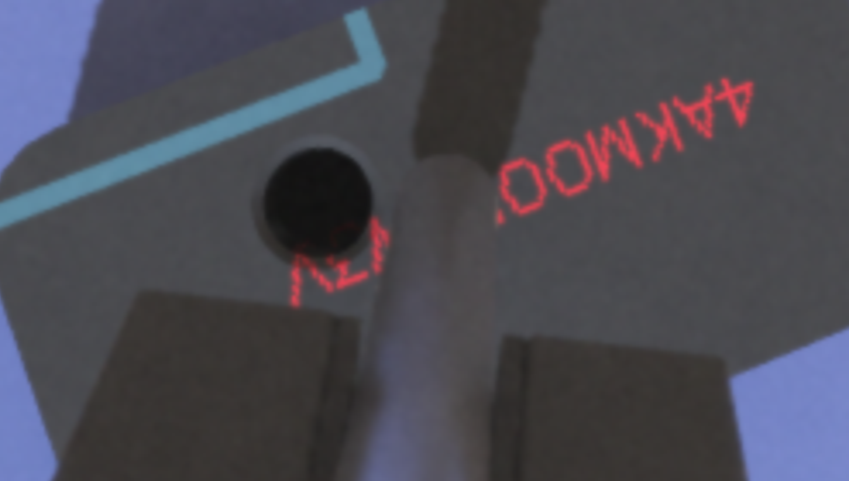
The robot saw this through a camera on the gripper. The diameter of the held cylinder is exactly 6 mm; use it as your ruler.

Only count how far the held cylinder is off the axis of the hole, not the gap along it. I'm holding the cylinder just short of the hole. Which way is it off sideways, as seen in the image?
Right.

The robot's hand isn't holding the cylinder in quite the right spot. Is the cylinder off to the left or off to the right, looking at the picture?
It's off to the right.

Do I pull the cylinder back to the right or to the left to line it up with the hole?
left

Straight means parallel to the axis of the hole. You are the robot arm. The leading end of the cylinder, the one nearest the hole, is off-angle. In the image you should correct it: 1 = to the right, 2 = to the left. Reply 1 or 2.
2

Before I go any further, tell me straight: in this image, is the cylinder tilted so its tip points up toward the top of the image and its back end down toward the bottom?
Yes
